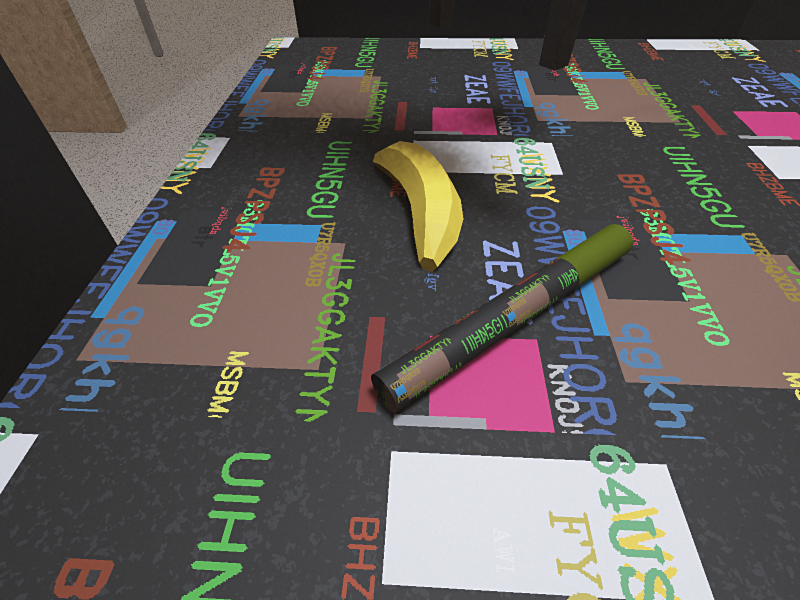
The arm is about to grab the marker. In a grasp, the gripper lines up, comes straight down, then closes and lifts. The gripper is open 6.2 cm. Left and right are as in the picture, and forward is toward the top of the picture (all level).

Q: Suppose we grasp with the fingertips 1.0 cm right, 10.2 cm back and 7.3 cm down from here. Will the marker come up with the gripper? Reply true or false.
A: true
